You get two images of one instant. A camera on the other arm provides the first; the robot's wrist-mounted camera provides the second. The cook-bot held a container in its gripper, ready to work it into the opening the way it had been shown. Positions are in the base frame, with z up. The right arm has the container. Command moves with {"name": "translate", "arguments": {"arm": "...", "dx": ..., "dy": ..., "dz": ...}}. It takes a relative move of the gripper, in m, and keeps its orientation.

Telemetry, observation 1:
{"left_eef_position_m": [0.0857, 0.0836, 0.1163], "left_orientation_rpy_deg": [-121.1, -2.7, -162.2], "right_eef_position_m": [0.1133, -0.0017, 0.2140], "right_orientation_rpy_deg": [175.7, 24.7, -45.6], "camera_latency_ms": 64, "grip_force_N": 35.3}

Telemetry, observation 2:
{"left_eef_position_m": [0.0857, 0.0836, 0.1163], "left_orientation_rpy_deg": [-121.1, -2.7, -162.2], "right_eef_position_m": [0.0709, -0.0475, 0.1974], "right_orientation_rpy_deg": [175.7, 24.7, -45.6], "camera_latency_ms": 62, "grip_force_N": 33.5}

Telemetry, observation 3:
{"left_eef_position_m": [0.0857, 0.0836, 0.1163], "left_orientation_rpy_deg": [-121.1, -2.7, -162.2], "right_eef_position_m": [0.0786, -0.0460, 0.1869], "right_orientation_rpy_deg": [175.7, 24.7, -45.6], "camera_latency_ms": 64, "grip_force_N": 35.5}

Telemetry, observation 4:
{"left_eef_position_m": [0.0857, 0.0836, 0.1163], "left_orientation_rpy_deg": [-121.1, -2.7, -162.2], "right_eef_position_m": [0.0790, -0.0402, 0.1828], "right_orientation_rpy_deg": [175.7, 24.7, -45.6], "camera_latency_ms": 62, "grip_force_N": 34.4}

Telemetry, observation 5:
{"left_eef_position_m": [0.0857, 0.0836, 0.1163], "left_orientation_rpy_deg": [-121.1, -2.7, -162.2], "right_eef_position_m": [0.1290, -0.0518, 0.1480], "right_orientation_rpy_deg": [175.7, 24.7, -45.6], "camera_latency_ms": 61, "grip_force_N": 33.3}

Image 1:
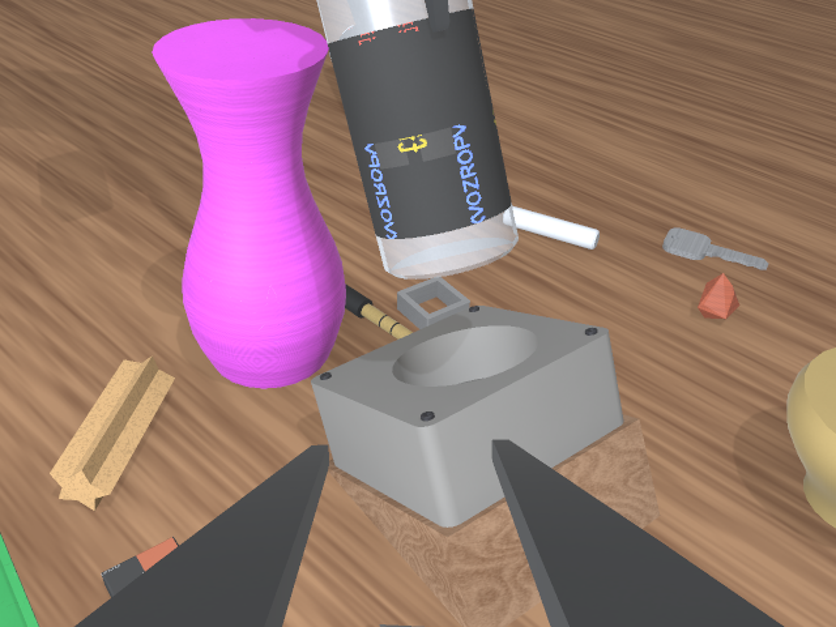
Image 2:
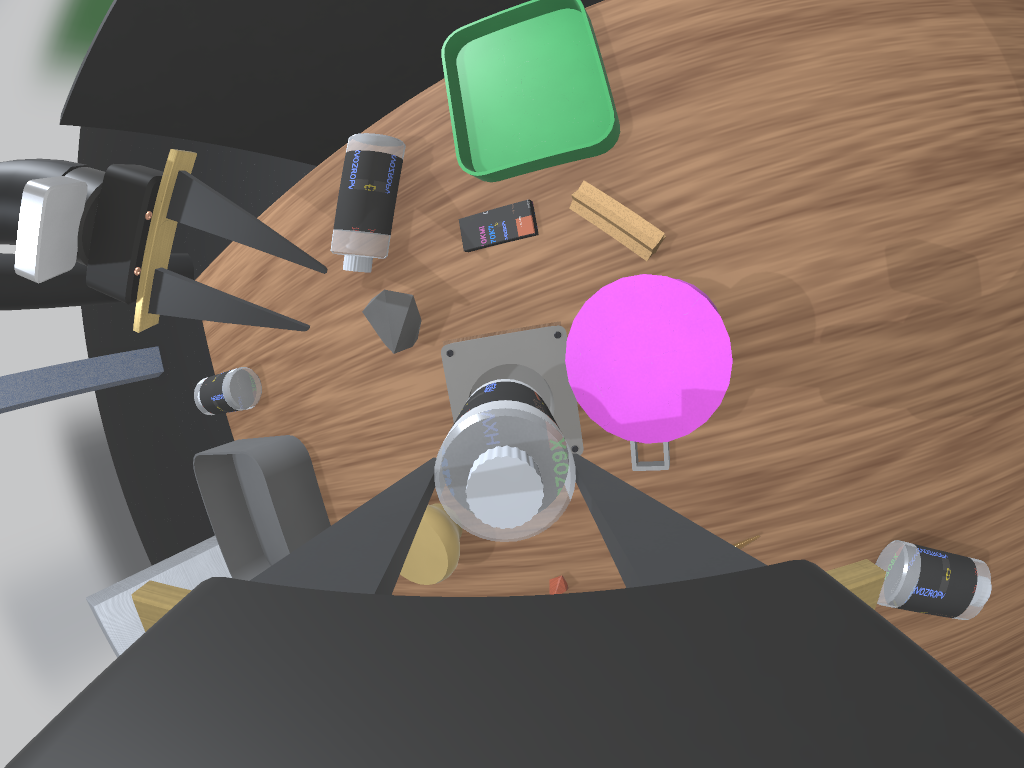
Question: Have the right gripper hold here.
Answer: {"name": "translate", "arguments": {"arm": "right", "dx": 0.0000, "dy": 0.0000, "dz": 0.0000}}
